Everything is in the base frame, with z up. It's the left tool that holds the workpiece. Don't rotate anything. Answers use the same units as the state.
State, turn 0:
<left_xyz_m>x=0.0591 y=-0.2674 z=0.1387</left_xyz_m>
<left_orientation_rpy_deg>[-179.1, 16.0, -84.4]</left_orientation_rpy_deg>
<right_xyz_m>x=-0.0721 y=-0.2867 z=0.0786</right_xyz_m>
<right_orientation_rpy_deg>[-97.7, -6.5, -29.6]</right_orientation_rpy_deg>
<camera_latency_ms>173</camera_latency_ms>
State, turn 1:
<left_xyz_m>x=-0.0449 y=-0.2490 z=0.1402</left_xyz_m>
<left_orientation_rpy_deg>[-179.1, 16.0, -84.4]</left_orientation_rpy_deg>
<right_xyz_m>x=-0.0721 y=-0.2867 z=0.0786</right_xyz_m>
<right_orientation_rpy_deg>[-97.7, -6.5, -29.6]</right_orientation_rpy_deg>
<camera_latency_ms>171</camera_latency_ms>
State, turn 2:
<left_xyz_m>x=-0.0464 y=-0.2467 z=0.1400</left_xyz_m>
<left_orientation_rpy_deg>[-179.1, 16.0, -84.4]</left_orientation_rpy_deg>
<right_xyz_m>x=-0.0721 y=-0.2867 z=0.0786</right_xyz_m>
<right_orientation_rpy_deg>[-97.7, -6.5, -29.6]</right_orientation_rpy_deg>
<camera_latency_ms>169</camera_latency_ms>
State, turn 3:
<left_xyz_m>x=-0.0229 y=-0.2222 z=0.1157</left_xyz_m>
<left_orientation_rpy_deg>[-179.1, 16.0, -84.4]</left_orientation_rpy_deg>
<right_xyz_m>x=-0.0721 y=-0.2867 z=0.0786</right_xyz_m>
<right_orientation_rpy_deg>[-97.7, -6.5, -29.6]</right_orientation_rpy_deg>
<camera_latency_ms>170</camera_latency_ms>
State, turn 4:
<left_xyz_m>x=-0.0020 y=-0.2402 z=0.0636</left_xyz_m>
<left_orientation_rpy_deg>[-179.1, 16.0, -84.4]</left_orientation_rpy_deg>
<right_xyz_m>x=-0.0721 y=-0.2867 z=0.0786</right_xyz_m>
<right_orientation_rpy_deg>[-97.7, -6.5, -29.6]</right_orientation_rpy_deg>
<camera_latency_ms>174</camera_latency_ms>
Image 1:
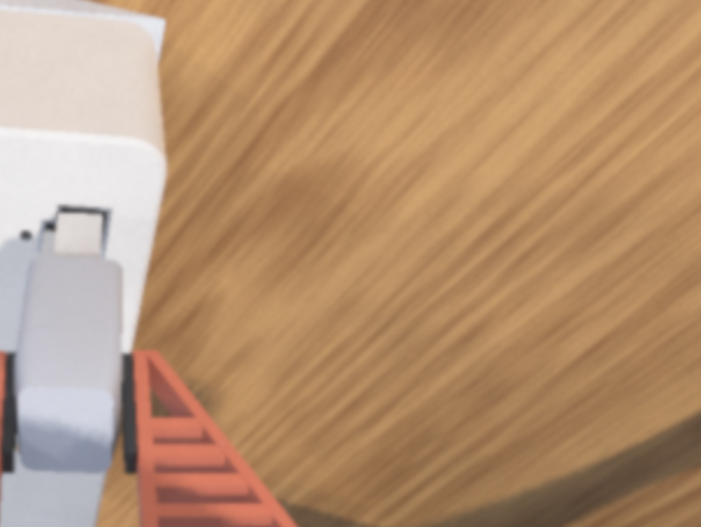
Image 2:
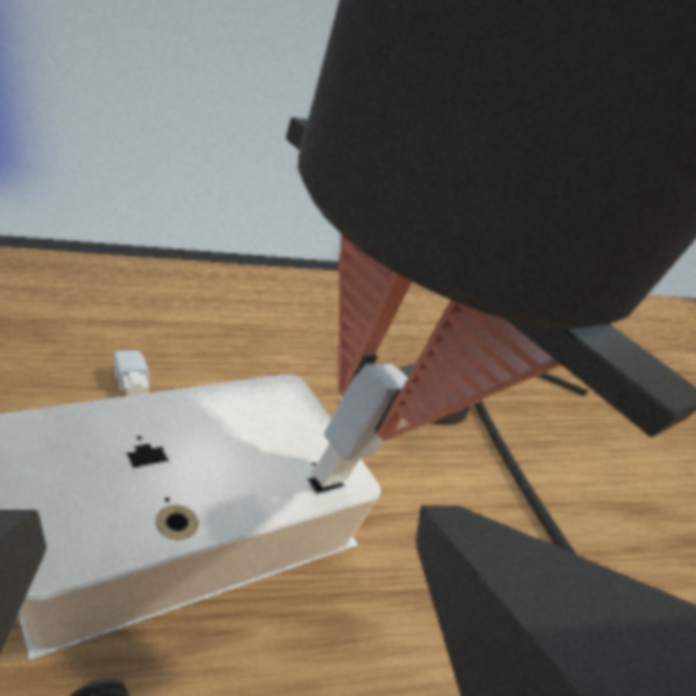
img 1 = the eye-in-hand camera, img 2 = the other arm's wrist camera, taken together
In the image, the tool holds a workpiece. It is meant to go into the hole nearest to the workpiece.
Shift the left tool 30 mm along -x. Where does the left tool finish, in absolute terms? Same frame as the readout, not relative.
x=-0.0320 y=-0.2402 z=0.0636
